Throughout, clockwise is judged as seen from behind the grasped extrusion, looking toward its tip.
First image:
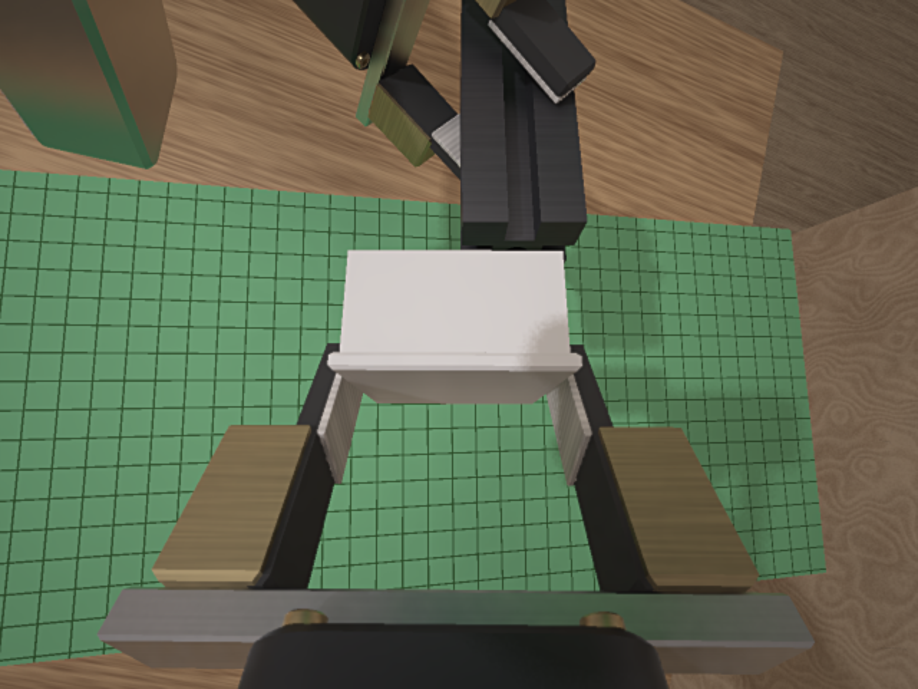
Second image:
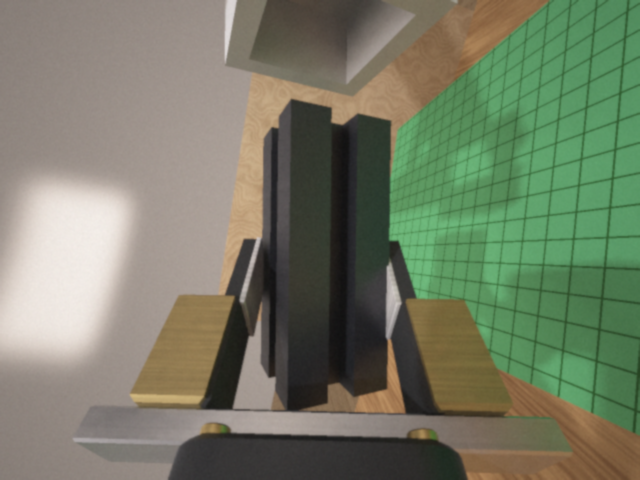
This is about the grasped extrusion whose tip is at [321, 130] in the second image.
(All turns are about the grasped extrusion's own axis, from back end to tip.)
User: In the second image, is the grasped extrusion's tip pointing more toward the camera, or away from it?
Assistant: away
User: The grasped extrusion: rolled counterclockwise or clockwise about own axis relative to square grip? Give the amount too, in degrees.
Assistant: clockwise, 24°
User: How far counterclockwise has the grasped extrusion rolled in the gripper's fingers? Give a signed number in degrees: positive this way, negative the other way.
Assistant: -24
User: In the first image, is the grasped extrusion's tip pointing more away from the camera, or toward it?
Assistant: toward
